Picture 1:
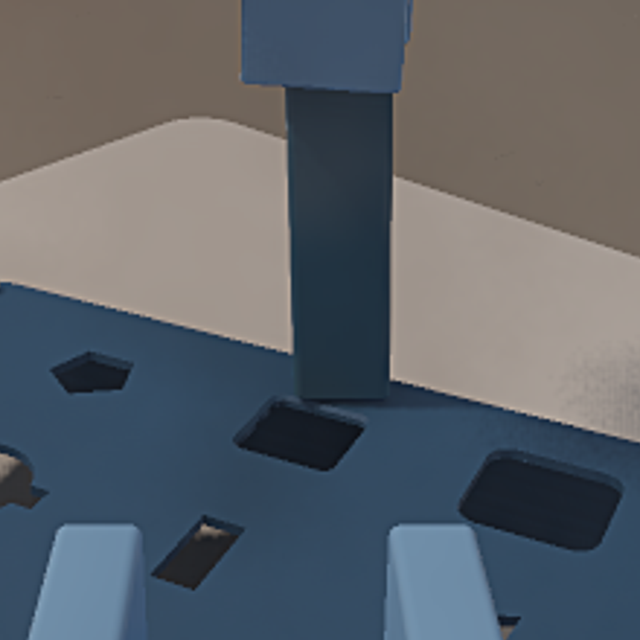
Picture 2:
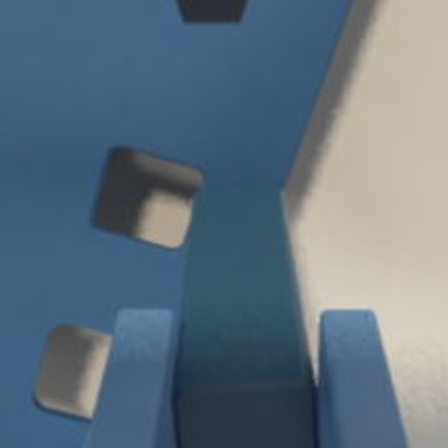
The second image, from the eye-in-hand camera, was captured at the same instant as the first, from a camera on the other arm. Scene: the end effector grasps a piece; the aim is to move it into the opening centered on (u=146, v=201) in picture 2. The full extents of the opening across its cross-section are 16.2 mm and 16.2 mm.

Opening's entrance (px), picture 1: [302, 431]
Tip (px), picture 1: [342, 378]
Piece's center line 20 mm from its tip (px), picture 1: [341, 267]
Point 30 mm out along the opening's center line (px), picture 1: [309, 256]
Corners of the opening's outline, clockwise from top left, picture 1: [278, 394], [370, 419], [329, 470], [232, 443]
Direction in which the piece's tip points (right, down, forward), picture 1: [0.04, 0.87, 0.49]
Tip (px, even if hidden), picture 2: [240, 228]
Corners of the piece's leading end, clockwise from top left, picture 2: [196, 193], [278, 187], [283, 262], [203, 268]
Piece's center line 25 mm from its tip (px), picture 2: [242, 292]
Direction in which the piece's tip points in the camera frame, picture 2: [-0.02, -0.37, 0.93]
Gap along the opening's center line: 0.7 mm
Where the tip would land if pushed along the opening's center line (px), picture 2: [240, 226]
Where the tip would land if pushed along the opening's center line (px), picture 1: [342, 381]

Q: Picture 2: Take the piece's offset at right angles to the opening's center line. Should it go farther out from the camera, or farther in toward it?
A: Farther in toward the camera, 2.4 mm.

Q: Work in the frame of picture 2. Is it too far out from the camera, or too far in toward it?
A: Too far out from the camera, 2.4 mm.

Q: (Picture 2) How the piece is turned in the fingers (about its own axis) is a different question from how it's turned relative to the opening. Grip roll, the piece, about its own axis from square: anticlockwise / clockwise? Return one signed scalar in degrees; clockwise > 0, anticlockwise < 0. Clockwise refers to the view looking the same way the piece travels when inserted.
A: -4

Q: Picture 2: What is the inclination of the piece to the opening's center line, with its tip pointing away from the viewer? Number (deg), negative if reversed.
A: 3

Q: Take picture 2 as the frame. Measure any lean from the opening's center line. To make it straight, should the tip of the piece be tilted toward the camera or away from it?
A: The tip should be tilted 3° toward the camera.

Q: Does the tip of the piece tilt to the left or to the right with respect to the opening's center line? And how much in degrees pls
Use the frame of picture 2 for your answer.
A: 1° left

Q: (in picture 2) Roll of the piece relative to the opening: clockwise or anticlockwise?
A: Anticlockwise

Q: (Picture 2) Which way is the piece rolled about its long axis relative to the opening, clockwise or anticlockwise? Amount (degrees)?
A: 22° anticlockwise

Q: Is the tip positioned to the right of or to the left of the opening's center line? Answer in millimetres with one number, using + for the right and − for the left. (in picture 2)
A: 16.5

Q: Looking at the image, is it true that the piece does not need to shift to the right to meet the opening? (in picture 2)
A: Yes
